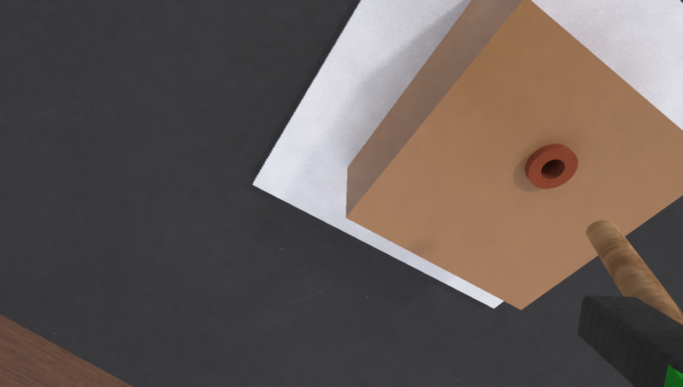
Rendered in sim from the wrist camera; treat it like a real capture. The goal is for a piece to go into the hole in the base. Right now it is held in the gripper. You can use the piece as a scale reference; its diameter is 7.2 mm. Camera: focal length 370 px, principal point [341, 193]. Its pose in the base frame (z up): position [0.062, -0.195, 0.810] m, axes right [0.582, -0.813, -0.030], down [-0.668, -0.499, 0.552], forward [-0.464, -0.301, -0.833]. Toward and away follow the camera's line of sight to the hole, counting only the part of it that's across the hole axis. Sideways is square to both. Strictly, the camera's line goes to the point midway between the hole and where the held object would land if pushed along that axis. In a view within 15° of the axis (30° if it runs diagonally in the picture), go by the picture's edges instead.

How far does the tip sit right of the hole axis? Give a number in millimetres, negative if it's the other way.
-1.2

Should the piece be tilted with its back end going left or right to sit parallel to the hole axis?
Right

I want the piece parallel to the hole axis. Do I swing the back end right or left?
Right

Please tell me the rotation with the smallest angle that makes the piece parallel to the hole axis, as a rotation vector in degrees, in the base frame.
[12, 3, 0]

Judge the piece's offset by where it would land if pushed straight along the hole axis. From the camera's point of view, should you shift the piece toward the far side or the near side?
The near side

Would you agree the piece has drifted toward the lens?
No

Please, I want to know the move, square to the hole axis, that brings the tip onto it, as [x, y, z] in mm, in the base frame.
[1.4, 1.6, 0.0]

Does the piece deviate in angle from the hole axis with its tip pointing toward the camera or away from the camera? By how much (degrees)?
Away, 11°

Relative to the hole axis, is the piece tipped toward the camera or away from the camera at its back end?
Toward

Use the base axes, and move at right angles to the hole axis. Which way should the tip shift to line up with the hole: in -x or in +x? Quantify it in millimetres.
+x, 1.4 mm
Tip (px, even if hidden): [600, 229]
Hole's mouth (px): [553, 169]
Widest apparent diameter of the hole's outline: 25 px
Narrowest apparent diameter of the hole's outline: 18 px
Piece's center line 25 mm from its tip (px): [645, 295]
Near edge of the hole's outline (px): [546, 162]
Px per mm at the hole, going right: 3.4
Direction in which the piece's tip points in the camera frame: [0.22, -0.47, 0.86]
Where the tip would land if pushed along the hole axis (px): [552, 174]
